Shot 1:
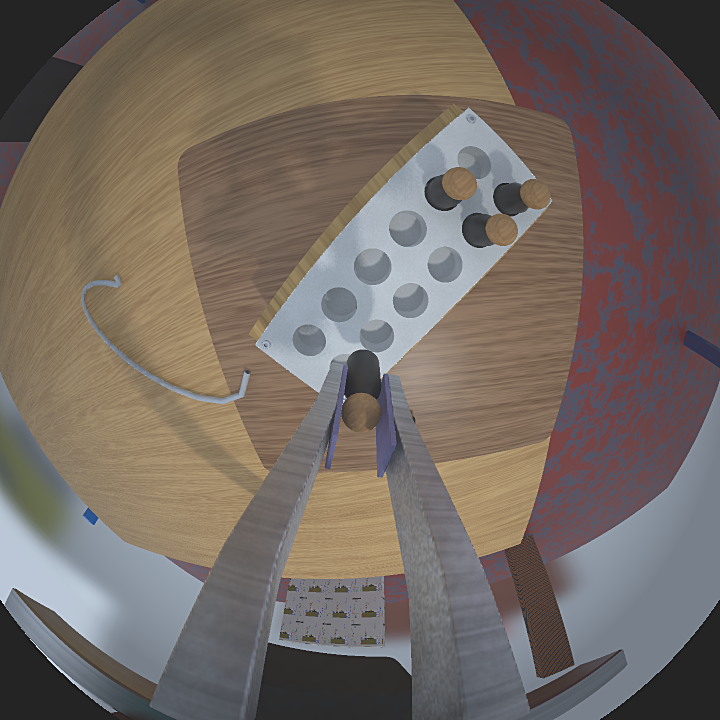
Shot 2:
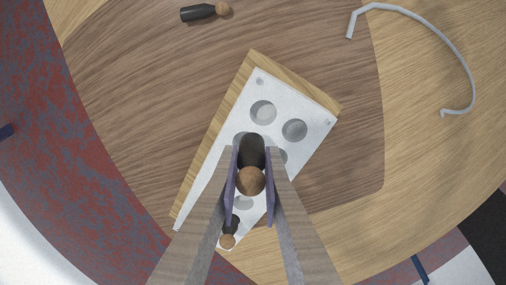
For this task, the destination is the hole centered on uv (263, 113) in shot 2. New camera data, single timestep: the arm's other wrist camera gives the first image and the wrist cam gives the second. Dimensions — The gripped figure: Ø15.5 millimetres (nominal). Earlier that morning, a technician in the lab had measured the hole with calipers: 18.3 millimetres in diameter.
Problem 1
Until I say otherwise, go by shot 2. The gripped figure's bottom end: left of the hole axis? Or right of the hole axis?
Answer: Left

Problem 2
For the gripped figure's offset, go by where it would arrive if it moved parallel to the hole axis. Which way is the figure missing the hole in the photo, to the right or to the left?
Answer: It's missing it to the left.

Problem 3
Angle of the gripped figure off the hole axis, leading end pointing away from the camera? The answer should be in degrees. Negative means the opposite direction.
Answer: 0

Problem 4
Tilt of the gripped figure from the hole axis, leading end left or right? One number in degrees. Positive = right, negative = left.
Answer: 0

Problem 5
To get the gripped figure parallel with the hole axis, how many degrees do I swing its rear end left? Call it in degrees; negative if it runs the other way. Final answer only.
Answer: 0

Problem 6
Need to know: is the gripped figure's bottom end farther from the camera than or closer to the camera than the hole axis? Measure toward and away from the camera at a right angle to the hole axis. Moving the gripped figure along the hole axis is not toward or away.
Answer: Farther

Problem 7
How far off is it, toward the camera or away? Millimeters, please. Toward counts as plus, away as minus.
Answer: -13.4 mm
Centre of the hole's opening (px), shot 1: (345, 368)
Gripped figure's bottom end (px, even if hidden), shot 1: (363, 364)
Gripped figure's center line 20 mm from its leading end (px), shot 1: (362, 385)
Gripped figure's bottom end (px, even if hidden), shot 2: (252, 143)
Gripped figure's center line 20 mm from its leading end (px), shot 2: (251, 160)
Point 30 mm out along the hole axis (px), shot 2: (265, 130)
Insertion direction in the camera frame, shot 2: [0.03, -0.43, 0.90]
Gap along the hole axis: 17.8 mm
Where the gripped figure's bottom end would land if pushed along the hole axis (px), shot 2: (252, 131)
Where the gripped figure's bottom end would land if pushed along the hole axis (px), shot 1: (363, 349)

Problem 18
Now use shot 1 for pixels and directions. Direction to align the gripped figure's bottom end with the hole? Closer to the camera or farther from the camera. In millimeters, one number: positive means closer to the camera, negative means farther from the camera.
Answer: -12.8
